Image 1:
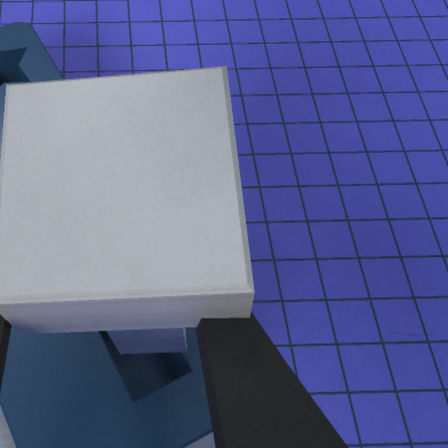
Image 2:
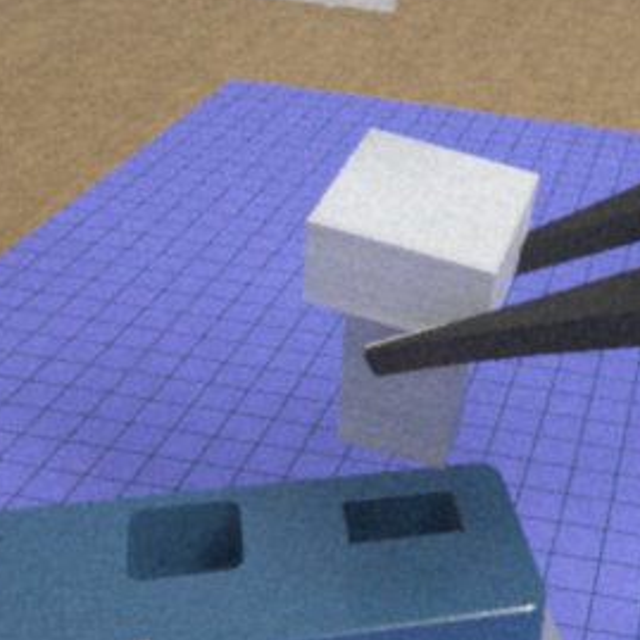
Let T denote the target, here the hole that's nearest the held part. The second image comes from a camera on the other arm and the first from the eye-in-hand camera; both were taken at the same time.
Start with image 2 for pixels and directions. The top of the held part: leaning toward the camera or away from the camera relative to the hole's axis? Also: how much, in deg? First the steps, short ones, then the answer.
If it were straight, the held part would be seen about 55° from end-on
It's seen about 45° from end-on
Its top leans 55 - 45 = 10° toward the camera, so its lower end points away from the camera
Final answer: Toward, 10 deg

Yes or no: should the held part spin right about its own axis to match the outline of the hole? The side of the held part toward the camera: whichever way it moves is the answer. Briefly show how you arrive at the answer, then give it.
Across its lower end, its midline runs from (347, 418) to (453, 448)
Matched to the hole, that would run from (344, 436) to (454, 431)
So it's rolled about 26° left
Final answer: Yes

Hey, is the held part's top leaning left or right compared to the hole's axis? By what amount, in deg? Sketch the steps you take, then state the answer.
Lower end at (400, 433)
50 mm back along its center line: (418, 285)
If it were straight, that would be at (399, 265)
The difference has a component of 18.5 px right
At about 4.2 px/mm, that's 18.5 / 4.2 = 4.4 mm
Its top leans asin(4.4 / 50) = 5° that way, so its lower end points left
Final answer: Right, 5 deg

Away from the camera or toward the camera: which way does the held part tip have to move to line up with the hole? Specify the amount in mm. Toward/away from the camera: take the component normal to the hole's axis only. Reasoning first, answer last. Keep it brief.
Image 2: lower end at (400, 433), hole at (402, 514)
Image 1: lower end at (150, 294), hole at (137, 334)
Let g be the gap along the axis, d the offset away from image 2's camera, and s the offset to the right in image 2
s ≈ -0.5 mm
In image 2 it looks 21.8 mm out along the axis: 0.77 g + 0.63 d = 21.8
In image 1 it looks 2.4 mm across the axis (right is positive): 0.91 d + 0.42 s = 2.4
Solving: g = 26.0 mm, d = 2.9 mm
Final answer: Toward, 2.9 mm

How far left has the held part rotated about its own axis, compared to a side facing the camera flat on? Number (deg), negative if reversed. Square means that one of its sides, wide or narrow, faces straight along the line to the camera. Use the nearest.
13

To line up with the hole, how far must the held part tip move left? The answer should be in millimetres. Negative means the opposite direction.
-0.5
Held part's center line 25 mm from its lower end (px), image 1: (142, 265)
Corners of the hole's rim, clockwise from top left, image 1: (85, 301), (140, 276), (192, 369), (134, 399)
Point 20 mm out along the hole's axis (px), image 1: (140, 308)
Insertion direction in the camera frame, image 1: [0.00, 0.62, 0.78]
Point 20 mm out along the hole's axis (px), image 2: (402, 457)
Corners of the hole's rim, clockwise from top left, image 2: (342, 500), (451, 488), (464, 529), (350, 542)
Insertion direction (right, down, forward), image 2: [-0.08, 0.81, 0.59]
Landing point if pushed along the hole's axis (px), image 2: (400, 508)
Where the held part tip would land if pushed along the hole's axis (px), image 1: (145, 330)

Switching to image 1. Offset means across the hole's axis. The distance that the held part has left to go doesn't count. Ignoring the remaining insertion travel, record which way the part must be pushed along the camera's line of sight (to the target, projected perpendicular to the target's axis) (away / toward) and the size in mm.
Toward, 1.8 mm
